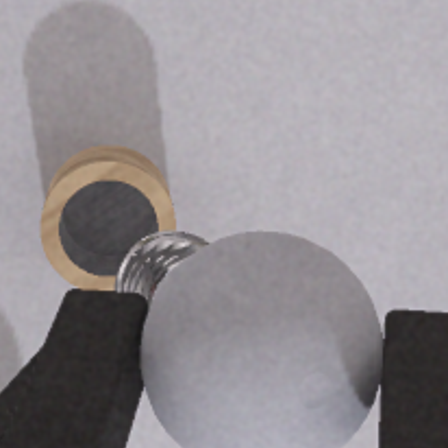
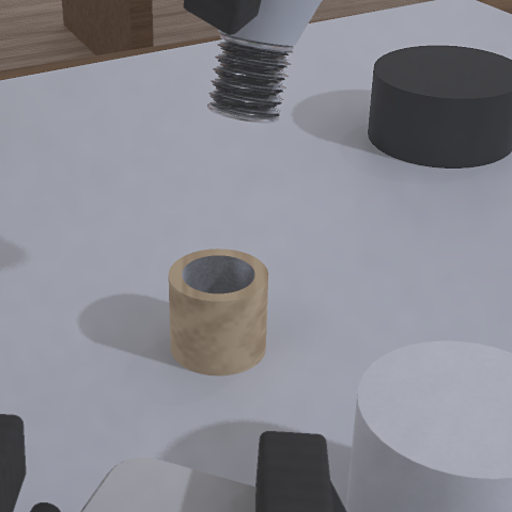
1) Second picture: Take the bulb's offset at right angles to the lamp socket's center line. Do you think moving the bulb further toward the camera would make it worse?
No

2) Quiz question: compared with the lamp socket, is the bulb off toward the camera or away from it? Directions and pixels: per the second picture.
Away from it

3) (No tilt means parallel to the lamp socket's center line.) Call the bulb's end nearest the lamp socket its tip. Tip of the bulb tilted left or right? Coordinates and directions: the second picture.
Left

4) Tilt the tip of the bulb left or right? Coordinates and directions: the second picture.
Right

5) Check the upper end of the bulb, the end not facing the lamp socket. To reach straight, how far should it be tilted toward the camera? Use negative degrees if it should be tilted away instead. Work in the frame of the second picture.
14°

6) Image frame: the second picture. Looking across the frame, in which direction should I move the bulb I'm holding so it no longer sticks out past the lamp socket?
To the left.

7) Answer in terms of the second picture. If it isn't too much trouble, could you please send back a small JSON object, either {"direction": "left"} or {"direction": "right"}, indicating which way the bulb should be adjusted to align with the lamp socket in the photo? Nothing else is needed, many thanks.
{"direction": "left"}

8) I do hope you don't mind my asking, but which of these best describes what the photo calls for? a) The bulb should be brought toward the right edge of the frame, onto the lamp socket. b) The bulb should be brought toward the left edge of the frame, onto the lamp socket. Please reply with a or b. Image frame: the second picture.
b
